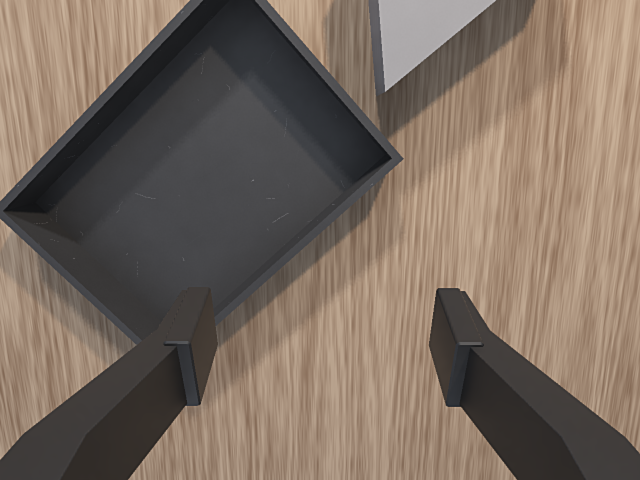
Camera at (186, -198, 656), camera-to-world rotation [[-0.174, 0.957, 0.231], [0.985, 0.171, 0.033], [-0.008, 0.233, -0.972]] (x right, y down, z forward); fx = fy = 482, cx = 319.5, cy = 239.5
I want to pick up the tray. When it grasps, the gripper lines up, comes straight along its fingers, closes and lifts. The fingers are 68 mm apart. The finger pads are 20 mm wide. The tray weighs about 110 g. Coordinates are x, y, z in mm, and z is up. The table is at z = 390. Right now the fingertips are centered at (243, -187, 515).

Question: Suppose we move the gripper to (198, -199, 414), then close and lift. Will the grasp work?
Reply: No
